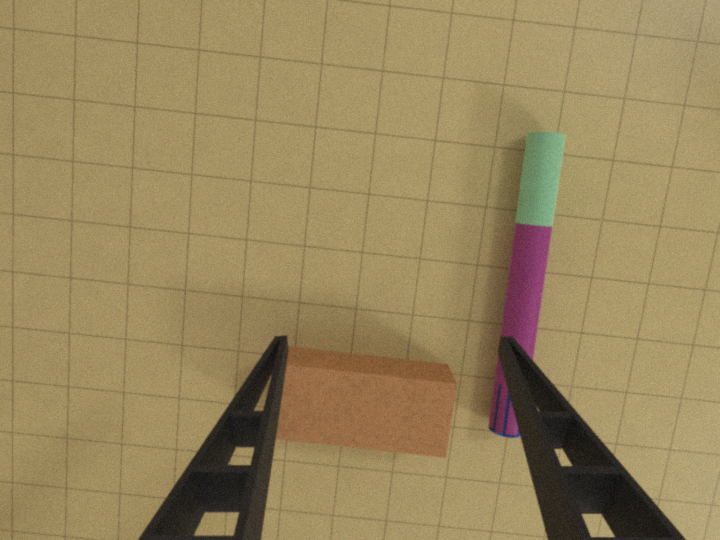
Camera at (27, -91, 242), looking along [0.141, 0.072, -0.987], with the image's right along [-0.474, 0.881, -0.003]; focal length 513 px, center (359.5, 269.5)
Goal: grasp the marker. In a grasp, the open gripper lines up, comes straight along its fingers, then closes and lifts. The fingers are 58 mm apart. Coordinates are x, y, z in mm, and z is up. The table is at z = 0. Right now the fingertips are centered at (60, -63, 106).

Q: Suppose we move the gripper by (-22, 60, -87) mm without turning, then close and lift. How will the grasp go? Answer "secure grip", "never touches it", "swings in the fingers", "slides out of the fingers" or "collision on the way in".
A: never touches it

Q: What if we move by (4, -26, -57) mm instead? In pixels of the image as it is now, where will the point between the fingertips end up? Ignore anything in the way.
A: (319, 276)

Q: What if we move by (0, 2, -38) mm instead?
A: (390, 313)

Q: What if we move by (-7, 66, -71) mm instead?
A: (529, 350)

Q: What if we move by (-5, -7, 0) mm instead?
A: (378, 314)

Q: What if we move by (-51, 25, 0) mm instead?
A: (569, 221)

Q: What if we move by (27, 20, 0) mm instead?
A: (411, 456)

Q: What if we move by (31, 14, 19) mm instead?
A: (386, 497)

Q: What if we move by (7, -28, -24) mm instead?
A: (300, 297)
